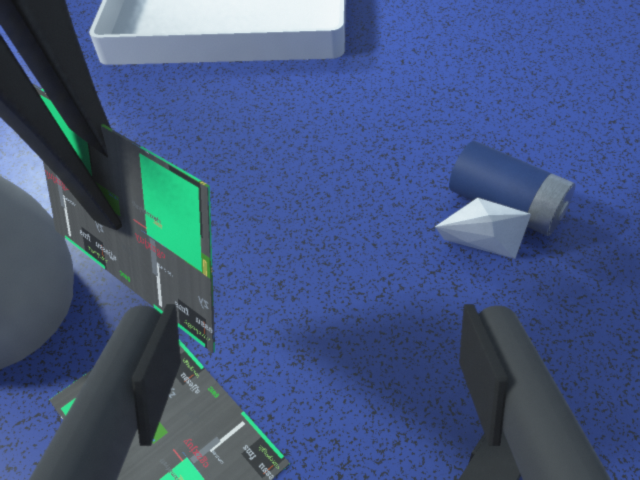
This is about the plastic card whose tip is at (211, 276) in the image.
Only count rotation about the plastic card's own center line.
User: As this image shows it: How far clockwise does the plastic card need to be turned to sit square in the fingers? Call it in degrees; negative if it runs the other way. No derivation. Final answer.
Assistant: -17.3
